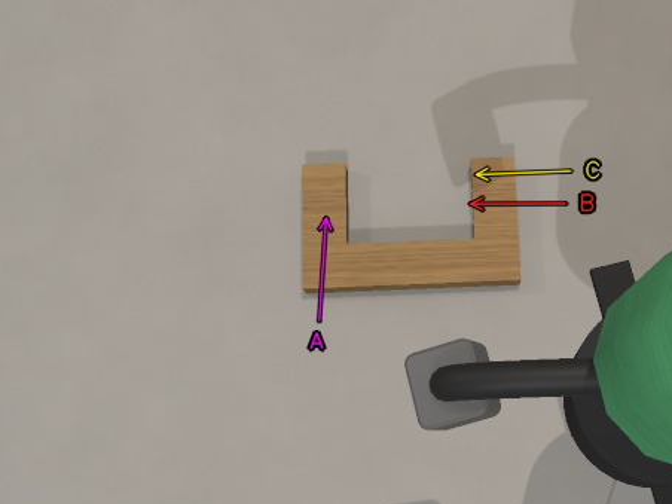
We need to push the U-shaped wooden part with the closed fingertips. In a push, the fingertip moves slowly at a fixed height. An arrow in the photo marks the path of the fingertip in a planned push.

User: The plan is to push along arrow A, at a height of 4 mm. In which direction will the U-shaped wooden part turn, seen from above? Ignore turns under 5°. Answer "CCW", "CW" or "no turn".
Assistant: CW
